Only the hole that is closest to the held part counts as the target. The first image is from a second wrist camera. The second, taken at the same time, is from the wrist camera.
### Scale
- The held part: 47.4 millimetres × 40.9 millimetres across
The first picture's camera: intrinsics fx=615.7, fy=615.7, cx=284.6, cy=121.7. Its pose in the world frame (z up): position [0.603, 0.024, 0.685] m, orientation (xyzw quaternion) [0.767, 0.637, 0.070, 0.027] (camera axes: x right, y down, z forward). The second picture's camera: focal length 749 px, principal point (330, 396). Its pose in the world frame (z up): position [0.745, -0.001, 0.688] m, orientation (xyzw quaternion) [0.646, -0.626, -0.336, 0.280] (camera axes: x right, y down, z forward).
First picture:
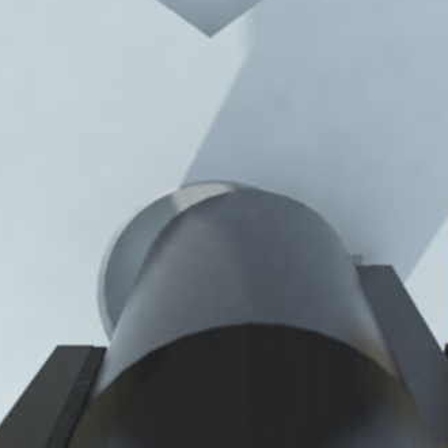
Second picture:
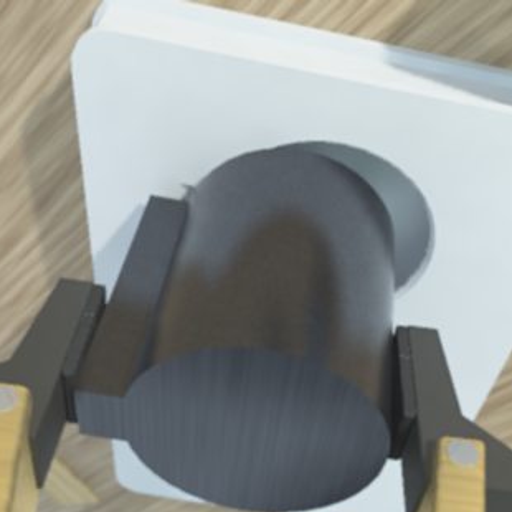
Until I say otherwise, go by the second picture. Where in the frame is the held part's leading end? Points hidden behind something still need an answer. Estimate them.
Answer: (289, 242)
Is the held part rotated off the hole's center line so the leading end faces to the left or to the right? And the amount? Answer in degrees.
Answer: 0 degrees
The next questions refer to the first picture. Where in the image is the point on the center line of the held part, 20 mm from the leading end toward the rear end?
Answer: (249, 354)
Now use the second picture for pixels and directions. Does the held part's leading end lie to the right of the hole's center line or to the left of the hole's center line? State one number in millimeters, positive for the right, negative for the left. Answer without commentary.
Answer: -6
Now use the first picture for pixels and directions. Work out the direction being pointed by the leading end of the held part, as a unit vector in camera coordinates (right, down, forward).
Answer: [-0.07, -0.17, 0.98]
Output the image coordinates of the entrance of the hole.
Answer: (214, 292)
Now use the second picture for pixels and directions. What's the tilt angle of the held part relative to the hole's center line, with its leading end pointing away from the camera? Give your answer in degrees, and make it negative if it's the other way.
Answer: 2
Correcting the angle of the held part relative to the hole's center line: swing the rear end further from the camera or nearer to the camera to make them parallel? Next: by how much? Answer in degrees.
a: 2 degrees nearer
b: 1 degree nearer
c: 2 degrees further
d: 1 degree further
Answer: c
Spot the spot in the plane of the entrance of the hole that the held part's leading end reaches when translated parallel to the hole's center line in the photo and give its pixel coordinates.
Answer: (291, 234)
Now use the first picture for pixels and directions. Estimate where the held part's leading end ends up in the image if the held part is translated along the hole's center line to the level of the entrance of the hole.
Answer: (247, 290)
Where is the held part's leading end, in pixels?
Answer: (248, 295)
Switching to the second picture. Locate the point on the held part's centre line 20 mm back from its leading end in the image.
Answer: (277, 313)
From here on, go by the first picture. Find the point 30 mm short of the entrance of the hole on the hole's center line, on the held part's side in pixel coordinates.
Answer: (205, 378)
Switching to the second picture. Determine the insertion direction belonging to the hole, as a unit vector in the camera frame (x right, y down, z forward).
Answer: [0.08, -0.78, 0.62]
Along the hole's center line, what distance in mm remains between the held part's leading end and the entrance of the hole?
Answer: 3 mm
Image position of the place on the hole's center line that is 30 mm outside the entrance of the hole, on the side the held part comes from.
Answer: (307, 352)
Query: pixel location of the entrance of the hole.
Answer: (323, 239)
